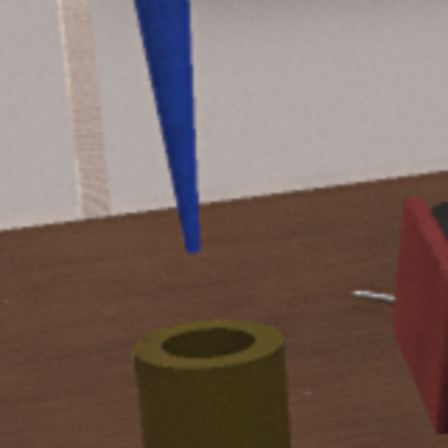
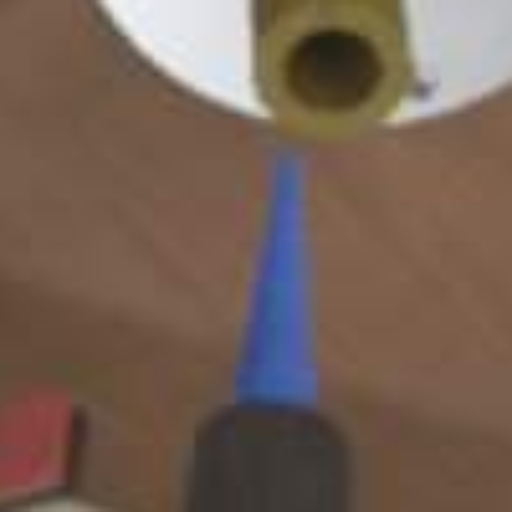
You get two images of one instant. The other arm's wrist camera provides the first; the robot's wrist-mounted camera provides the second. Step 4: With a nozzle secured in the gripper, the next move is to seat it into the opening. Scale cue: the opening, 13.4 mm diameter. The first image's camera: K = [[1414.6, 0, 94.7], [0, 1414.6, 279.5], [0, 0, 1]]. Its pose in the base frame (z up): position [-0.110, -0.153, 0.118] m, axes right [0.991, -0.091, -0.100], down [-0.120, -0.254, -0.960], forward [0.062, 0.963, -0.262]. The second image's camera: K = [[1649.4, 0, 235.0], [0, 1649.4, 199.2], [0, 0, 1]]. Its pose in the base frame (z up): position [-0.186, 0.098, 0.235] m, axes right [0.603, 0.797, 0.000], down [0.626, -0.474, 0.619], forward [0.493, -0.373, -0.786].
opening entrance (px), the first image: (208, 342)
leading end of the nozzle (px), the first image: (193, 250)
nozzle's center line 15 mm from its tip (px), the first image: (179, 142)
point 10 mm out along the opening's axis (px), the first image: (202, 274)
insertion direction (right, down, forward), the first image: [0.10, 0.96, 0.26]
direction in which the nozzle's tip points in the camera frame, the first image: [0.14, 0.94, 0.31]
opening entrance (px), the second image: (332, 72)
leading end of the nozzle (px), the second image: (289, 155)
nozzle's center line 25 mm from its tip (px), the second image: (281, 286)
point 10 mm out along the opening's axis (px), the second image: (335, 116)
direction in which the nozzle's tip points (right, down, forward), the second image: [0.06, -0.61, 0.79]
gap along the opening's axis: 1.52 cm
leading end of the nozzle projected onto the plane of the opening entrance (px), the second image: (286, 86)
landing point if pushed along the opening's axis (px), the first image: (202, 357)
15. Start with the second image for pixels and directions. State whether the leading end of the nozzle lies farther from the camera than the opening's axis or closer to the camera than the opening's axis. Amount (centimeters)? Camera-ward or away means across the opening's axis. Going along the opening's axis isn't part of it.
0.17 cm farther
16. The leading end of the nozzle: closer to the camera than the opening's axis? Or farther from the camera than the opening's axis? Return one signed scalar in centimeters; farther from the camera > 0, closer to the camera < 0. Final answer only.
+0.17
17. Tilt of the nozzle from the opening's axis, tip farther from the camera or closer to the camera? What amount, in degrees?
1 deg farther
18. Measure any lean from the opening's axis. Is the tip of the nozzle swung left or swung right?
It's swung right.
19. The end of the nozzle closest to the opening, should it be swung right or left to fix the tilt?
It should be swung left.
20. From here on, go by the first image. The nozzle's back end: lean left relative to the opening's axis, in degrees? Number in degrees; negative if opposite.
+2
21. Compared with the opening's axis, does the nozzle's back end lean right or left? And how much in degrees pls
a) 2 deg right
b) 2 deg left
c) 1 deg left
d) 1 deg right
b
